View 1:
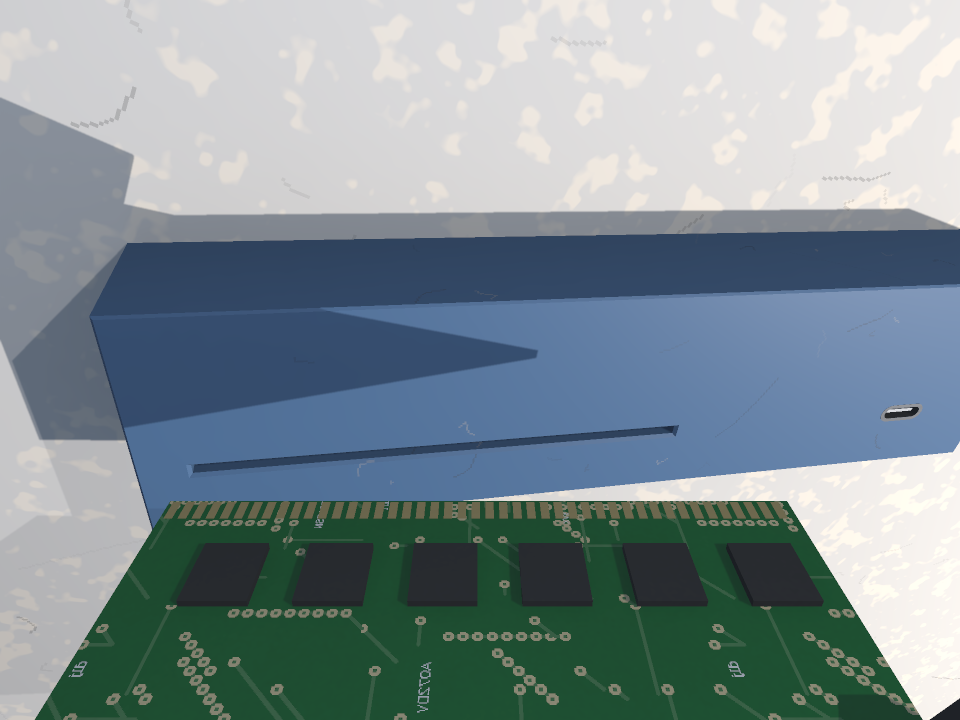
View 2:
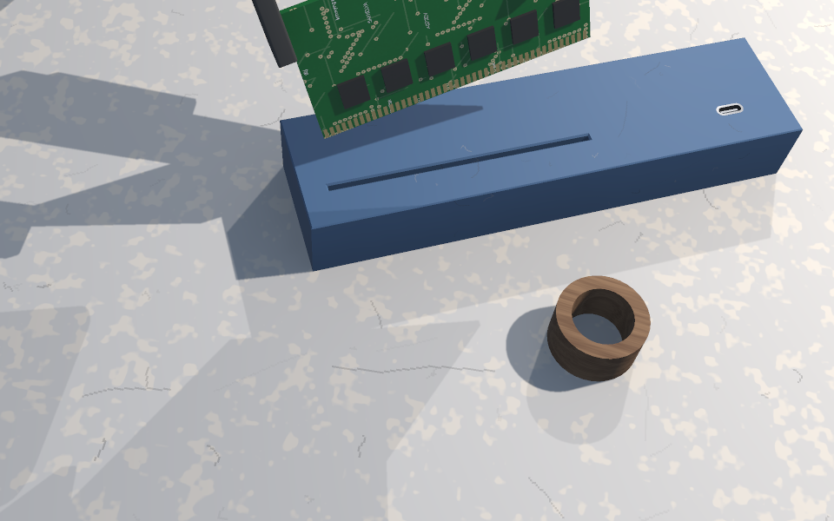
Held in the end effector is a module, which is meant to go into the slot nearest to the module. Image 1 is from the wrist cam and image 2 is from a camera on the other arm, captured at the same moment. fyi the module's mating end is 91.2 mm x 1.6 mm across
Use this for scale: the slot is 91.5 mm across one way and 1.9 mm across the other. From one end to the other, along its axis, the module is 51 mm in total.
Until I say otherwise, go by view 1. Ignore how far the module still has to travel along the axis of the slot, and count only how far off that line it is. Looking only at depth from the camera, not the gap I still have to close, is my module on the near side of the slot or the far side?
It's on the near side.

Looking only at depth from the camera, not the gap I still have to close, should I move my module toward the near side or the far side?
Toward the far side.

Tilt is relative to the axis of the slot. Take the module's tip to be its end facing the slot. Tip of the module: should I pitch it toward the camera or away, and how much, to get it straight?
Toward, 9°

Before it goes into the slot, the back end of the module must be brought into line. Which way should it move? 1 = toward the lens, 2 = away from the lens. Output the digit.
2

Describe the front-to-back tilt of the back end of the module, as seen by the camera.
Leaning toward the camera

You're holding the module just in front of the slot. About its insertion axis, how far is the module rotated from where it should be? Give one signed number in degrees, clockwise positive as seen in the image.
-4°

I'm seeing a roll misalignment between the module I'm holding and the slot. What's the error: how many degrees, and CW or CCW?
4° CCW

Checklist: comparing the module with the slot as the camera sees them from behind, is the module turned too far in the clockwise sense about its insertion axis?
No

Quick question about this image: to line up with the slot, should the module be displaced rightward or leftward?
It should be displaced leftward.

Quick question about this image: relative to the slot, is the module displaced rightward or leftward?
It's displaced rightward.

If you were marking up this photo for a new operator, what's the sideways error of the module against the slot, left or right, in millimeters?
Right, 2.2 mm

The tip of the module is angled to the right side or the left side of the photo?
It is angled to the right side.
